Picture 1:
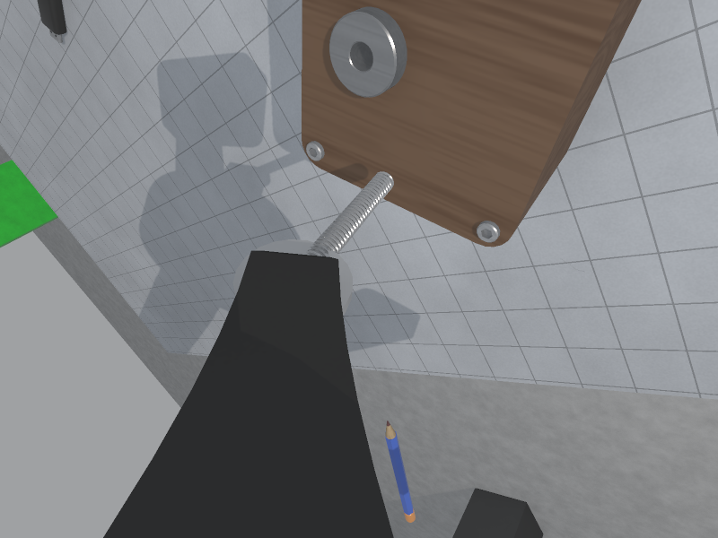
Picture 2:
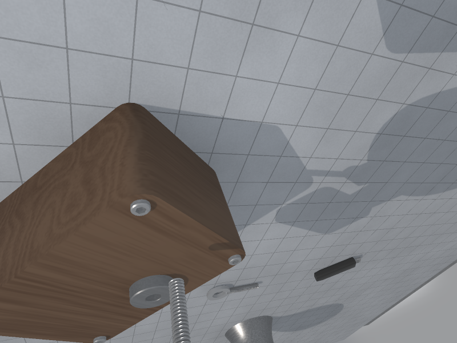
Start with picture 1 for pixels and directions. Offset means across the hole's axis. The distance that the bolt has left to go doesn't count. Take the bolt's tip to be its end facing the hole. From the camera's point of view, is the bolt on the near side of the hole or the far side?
The far side.
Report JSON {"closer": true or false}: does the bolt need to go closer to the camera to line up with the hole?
{"closer": true}
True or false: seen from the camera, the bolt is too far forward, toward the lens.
False
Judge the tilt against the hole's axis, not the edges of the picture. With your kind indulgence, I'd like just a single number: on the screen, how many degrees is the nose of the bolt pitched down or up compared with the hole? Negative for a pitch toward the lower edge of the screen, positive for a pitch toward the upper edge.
+5°
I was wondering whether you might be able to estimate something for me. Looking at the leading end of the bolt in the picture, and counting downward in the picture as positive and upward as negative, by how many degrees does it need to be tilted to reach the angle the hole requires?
+5°
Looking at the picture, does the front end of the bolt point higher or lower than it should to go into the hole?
higher
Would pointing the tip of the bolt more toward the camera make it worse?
No
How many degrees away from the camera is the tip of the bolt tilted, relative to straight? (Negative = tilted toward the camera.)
5°
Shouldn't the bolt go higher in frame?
Yes
